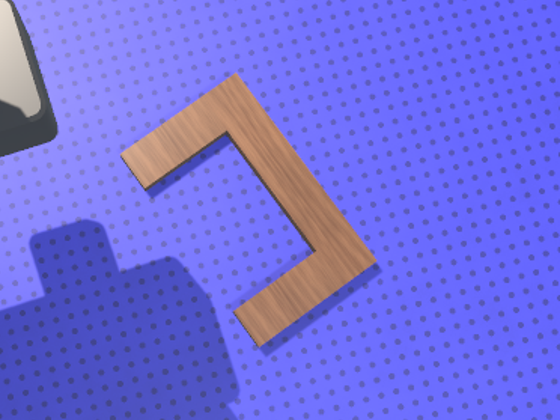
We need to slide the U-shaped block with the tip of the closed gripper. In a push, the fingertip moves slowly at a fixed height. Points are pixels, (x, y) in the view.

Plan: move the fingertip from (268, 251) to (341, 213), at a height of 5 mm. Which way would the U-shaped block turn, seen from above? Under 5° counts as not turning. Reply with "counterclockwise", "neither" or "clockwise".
counterclockwise
